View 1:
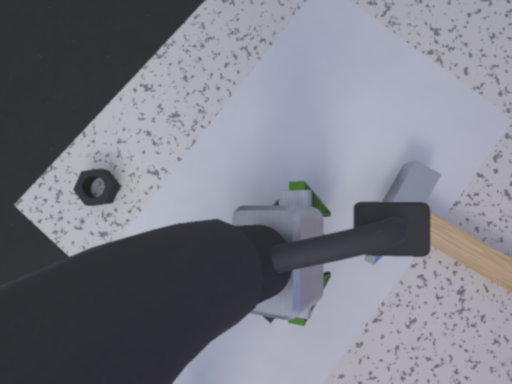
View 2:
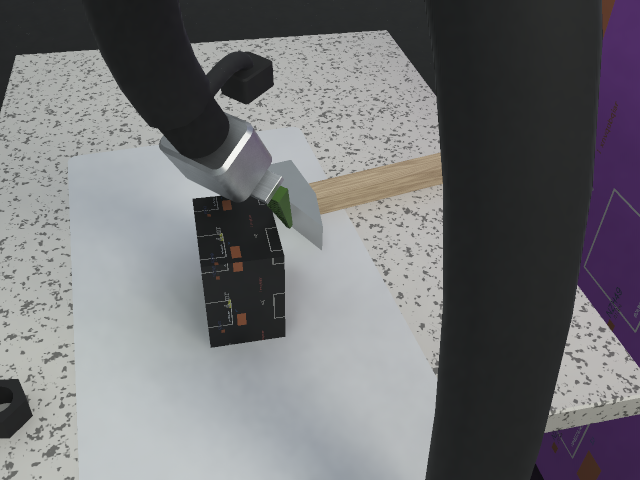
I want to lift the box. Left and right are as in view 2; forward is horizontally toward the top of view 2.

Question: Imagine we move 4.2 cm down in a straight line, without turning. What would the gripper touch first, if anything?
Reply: The box
